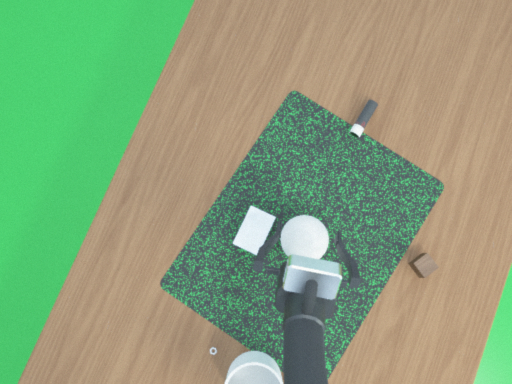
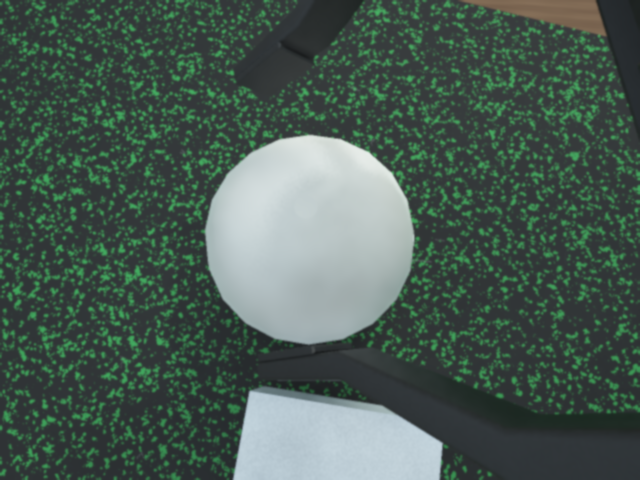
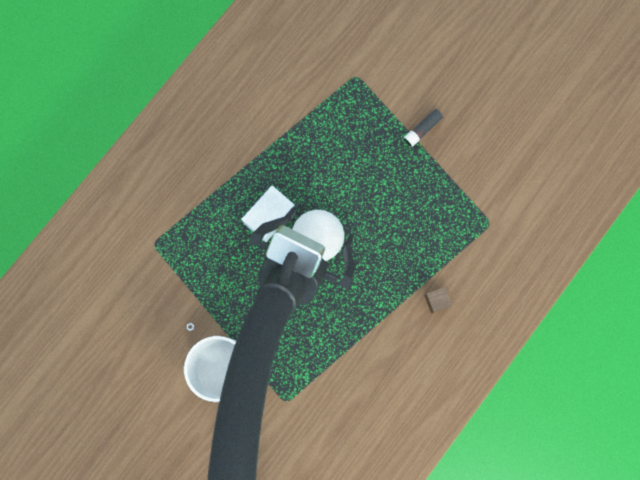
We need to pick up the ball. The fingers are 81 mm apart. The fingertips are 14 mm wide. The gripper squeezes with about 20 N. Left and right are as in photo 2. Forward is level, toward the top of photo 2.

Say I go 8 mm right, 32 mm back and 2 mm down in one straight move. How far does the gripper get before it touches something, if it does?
About 19 mm
